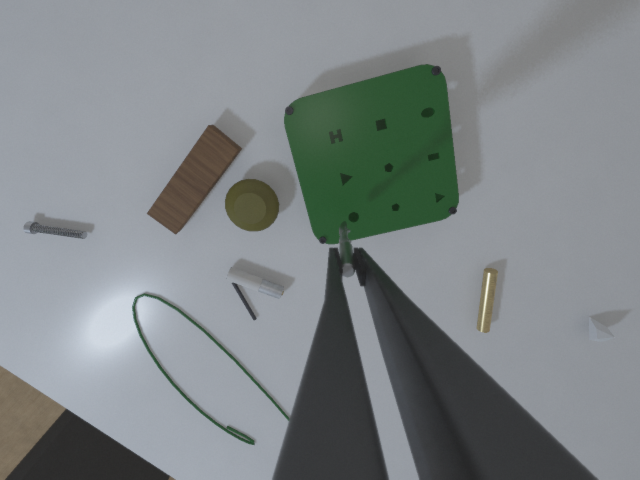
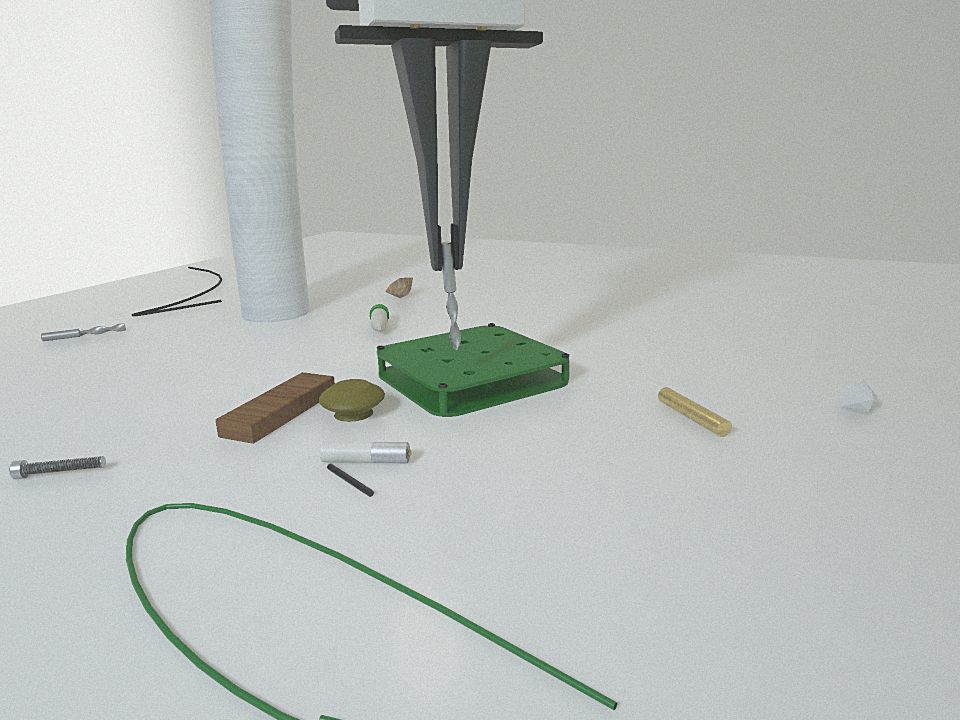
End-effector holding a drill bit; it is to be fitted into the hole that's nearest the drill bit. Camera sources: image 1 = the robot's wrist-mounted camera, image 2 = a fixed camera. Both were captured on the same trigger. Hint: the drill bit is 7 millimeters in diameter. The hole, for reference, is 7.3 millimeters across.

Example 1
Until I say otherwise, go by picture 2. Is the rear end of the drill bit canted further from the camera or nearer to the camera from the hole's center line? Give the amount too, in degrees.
1° nearer
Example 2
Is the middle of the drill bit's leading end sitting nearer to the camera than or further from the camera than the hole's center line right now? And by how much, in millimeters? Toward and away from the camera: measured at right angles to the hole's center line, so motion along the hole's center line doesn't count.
3 mm nearer
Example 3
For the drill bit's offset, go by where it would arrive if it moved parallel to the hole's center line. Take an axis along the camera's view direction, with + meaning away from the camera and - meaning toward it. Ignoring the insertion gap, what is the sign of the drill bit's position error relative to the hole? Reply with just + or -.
-
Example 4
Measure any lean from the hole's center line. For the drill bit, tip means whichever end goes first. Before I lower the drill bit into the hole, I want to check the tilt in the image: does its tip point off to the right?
Yes
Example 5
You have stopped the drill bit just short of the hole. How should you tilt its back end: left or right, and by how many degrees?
Right, 3°
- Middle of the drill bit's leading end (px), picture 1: (344, 226)
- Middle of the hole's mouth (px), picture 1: (353, 217)
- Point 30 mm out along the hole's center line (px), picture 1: (359, 232)
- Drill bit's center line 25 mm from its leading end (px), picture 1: (345, 240)
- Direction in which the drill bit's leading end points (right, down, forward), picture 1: [0.08, -0.32, 0.94]
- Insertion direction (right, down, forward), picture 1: [0.02, -0.32, 0.95]
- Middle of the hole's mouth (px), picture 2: (469, 372)
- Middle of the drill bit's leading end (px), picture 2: (456, 348)
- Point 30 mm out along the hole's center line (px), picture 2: (467, 324)
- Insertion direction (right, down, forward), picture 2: [0.03, 0.95, 0.32]
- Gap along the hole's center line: 17 mm
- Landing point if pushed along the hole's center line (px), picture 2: (457, 374)
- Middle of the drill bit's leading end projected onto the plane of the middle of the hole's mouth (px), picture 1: (342, 218)
